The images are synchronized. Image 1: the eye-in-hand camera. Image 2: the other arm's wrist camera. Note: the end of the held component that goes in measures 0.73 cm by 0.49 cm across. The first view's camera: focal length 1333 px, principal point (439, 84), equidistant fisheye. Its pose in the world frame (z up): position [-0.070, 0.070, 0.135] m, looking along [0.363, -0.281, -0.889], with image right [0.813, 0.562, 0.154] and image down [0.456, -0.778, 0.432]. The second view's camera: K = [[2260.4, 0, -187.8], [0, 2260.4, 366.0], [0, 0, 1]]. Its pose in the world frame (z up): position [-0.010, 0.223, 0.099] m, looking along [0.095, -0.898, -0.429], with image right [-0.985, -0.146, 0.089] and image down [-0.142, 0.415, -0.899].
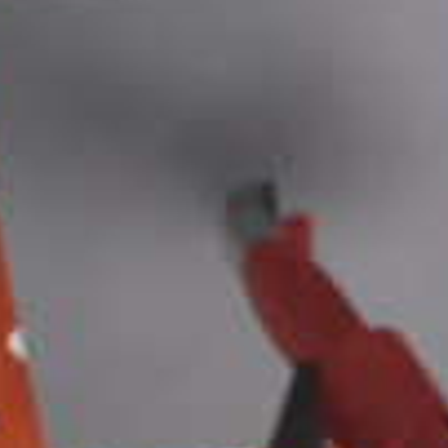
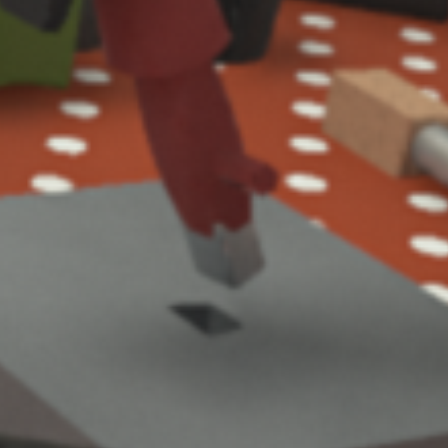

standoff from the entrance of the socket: 5.5 mm
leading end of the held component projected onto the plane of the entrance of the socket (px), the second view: (224, 319)
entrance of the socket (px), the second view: (207, 317)
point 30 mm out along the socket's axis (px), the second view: (258, 37)
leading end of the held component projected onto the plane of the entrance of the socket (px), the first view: (238, 207)
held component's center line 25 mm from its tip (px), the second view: (168, 53)

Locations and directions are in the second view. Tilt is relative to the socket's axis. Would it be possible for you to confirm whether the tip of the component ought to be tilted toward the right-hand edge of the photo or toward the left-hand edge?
It ought to be tilted toward the left-hand edge.

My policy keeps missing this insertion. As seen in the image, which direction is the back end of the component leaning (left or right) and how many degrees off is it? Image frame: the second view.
Left, 23.1 degrees
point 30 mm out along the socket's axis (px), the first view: (265, 378)
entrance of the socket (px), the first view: (253, 211)
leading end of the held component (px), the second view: (233, 270)
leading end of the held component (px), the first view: (240, 233)
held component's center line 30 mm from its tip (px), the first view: (383, 411)

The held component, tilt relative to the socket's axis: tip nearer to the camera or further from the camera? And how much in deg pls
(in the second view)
further, 10.1 deg

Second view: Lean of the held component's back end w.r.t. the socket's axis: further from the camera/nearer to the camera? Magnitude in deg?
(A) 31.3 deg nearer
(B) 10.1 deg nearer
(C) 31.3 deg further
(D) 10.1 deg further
B
